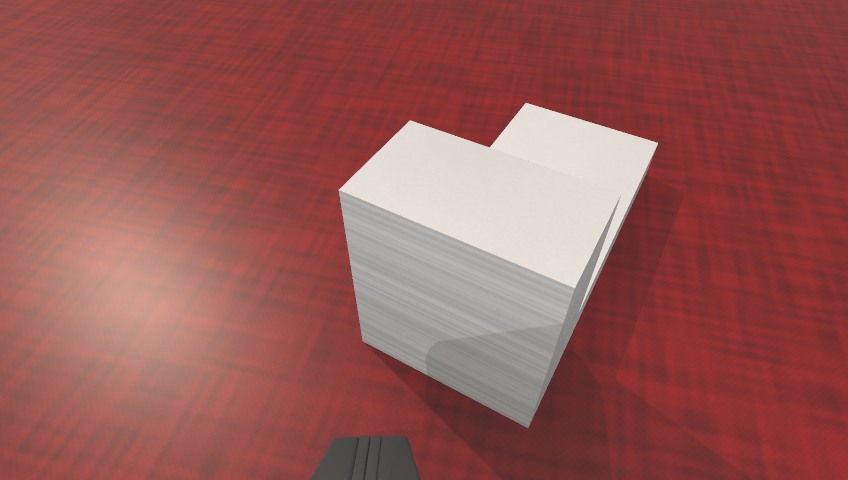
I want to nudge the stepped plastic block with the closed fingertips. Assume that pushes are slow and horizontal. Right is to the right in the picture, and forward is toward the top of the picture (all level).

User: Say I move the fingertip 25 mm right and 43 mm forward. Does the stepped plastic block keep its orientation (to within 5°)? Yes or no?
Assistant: Yes
